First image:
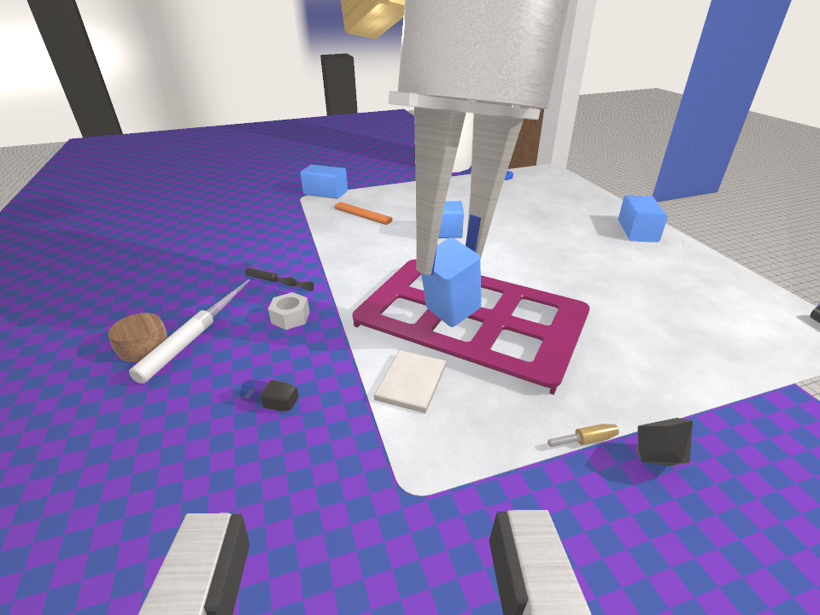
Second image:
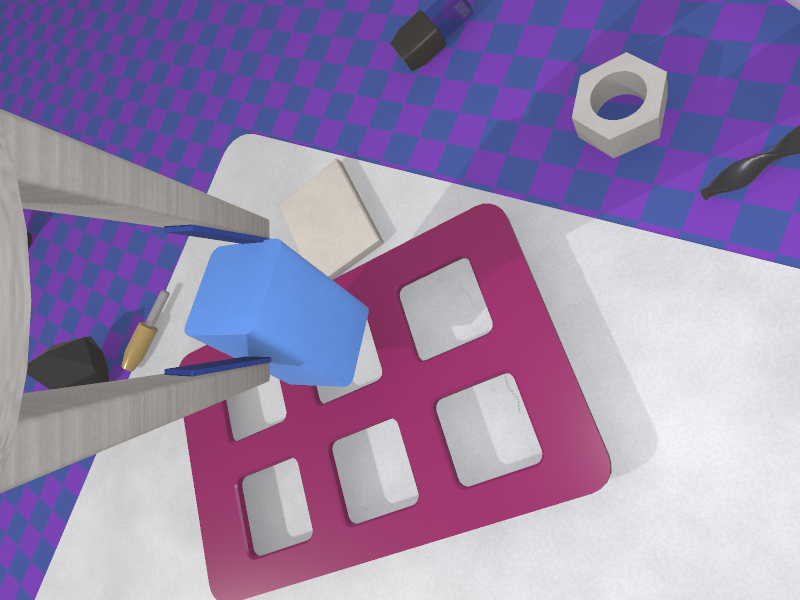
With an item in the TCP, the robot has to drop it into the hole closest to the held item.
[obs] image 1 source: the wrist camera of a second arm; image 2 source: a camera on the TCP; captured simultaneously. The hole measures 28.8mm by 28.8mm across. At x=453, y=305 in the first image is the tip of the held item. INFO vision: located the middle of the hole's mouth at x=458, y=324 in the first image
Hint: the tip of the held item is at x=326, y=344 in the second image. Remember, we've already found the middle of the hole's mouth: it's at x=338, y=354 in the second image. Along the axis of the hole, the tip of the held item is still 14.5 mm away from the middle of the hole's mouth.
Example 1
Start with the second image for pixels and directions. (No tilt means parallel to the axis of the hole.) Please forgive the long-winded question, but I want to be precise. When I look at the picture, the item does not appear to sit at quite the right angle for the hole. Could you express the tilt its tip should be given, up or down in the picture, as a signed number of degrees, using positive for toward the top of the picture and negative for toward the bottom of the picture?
+12°
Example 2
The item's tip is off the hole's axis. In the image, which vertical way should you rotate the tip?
Up
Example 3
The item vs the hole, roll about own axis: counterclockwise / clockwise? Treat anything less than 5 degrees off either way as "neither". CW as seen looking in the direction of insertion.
Clockwise
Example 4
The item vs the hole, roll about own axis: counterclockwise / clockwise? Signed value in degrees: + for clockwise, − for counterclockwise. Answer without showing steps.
24
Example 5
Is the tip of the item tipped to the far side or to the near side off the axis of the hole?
Near side
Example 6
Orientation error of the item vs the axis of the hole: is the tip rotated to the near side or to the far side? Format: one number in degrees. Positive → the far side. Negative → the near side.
-8
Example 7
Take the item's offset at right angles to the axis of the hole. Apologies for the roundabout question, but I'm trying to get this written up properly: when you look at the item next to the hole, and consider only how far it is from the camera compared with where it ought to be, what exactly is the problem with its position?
It's too close to the camera
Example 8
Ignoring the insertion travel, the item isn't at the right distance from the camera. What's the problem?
It's too close to the camera.
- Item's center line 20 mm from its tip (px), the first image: x=451, y=285
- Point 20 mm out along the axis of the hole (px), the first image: x=459, y=300
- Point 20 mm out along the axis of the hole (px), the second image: x=306, y=347
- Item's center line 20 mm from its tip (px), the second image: x=288, y=321
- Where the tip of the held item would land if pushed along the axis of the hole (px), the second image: x=349, y=350
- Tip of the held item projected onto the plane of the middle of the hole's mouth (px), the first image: x=452, y=322
